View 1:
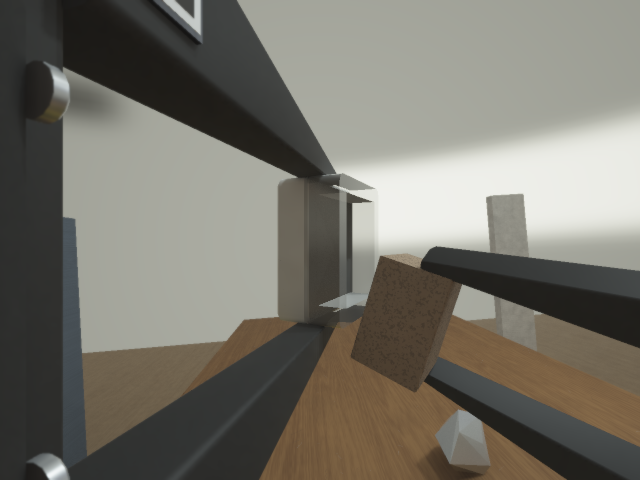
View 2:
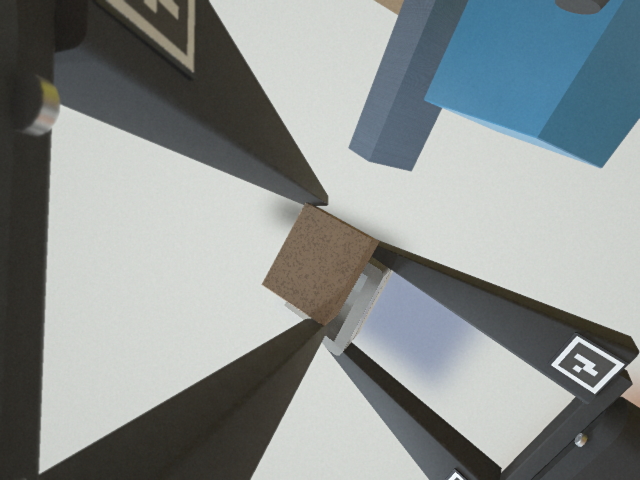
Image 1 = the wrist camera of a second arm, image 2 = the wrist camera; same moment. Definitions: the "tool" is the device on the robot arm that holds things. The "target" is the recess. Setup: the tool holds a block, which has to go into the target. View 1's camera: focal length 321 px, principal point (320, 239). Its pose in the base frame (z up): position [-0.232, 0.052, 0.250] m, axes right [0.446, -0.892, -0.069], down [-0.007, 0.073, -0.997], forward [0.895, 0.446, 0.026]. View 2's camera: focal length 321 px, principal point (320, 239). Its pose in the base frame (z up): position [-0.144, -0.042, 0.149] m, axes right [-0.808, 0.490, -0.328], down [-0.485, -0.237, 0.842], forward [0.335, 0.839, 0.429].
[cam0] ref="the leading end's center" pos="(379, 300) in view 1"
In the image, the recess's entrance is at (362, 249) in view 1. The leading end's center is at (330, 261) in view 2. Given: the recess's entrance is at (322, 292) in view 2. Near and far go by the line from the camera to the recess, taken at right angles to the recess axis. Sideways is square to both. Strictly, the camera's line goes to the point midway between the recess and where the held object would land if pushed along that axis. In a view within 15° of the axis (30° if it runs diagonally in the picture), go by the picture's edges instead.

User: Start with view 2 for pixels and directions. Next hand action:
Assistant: Tilt the block's back end 4° toward the bottom of the picture and 17° away from the viewer, pivoting on its leading end. Shift the block 12 mm toward the bottom of the picture and 18 mm away from the viewer. Then guide it straight in.
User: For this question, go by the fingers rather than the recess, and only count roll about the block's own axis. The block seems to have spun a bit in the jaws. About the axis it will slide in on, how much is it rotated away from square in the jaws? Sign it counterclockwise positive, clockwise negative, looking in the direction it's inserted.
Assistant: -30°
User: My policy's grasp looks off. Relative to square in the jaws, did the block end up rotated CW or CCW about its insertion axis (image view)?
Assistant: CW
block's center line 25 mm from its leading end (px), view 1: (438, 325)
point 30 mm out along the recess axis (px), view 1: (435, 250)
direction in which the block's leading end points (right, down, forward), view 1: [-0.82, -0.29, 0.50]
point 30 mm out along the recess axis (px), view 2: (293, 312)
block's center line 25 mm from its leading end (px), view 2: (315, 262)
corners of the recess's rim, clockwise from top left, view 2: (311, 241), (367, 276), (334, 341), (284, 305)
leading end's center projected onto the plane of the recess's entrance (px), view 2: (336, 257)
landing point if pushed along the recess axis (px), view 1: (363, 299)
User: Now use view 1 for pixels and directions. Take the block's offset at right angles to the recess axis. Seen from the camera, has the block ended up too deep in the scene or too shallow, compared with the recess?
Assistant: Too deep
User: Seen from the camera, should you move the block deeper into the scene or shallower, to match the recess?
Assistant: Shallower
